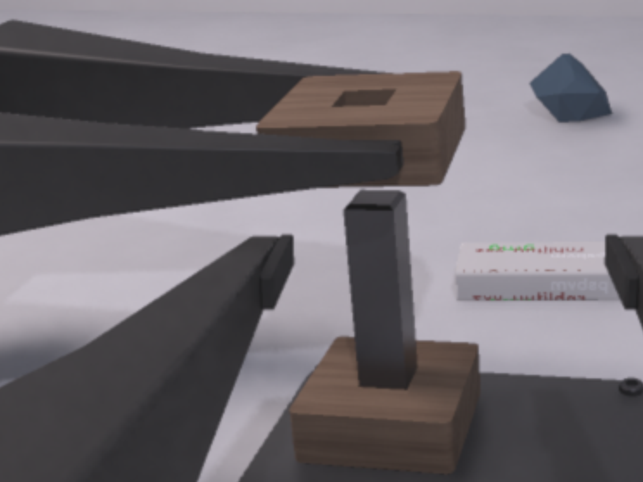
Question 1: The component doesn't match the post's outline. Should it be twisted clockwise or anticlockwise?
clockwise
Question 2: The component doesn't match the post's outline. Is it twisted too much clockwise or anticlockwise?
anticlockwise
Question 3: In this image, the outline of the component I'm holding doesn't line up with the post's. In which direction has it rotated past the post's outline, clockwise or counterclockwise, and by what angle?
Counterclockwise, 3°.
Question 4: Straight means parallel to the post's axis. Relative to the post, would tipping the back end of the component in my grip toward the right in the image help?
Yes
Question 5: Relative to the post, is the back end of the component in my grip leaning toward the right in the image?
No
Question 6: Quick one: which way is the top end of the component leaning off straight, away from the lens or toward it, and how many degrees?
Toward the lens, 2°
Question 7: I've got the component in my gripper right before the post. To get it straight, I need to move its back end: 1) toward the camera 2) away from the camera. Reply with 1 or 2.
2
